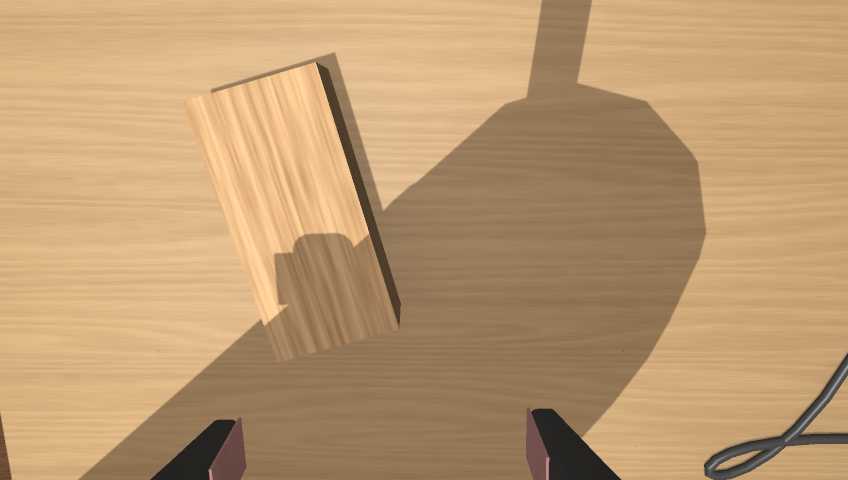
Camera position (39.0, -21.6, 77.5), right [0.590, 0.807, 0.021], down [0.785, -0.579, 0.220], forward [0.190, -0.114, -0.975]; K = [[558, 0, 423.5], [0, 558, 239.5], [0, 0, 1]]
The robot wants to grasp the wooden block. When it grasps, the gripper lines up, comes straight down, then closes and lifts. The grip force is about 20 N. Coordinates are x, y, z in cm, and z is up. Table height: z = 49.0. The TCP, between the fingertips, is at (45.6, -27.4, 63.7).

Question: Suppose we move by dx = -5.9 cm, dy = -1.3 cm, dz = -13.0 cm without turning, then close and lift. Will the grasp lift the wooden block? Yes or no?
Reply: Yes

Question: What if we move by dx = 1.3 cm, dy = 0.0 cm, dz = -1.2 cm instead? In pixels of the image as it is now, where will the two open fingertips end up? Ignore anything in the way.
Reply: (284, 450) and (542, 441)

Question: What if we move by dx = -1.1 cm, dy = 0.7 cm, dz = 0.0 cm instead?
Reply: (235, 399) and (523, 389)

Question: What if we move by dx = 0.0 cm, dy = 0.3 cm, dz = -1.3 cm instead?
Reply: (263, 412) and (524, 403)
